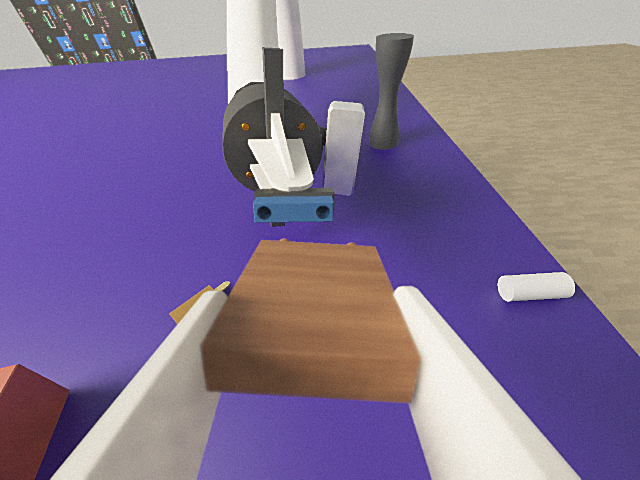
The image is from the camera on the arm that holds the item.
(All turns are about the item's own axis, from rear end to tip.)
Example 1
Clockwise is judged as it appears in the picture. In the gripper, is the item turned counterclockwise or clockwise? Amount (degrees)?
clockwise, 3.3 deg

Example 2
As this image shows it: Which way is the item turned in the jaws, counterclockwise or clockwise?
clockwise
